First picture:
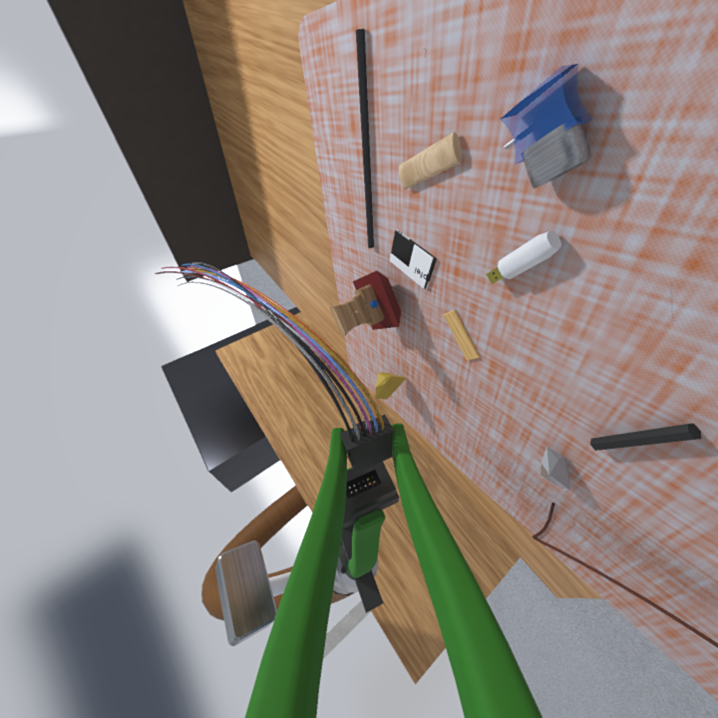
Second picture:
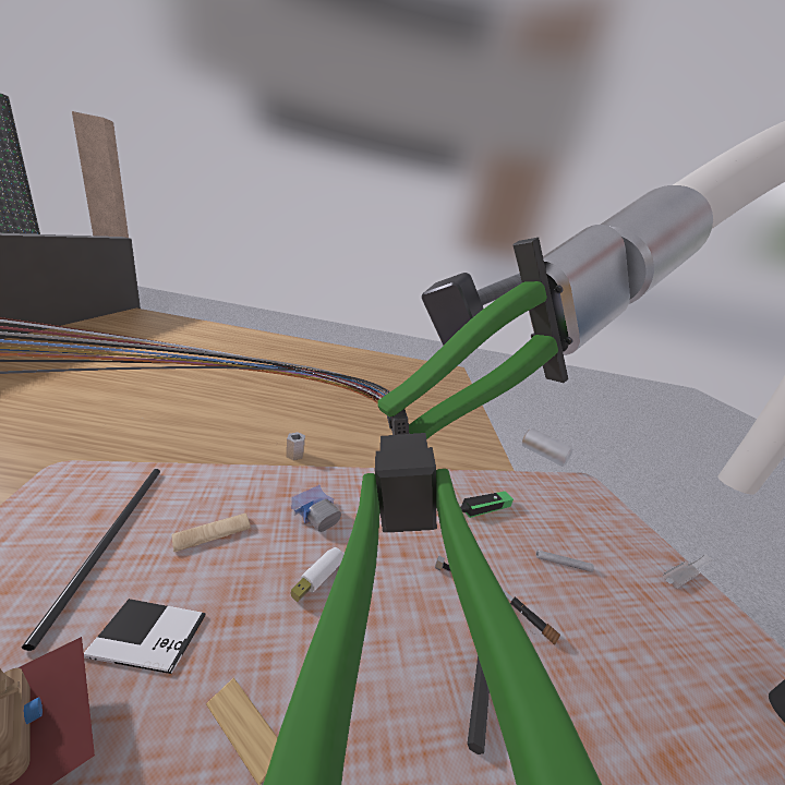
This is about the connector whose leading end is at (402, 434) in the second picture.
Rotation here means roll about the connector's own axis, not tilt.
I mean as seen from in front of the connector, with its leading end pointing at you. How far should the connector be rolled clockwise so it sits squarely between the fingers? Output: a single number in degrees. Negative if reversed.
-19.9
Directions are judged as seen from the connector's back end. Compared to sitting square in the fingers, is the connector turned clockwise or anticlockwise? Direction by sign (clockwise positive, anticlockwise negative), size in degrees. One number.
-19.9
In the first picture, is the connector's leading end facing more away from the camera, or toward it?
away
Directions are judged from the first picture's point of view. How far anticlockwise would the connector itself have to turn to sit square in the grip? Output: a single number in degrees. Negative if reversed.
-19.9
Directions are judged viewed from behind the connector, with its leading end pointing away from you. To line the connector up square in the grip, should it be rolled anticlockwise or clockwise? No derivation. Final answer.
clockwise
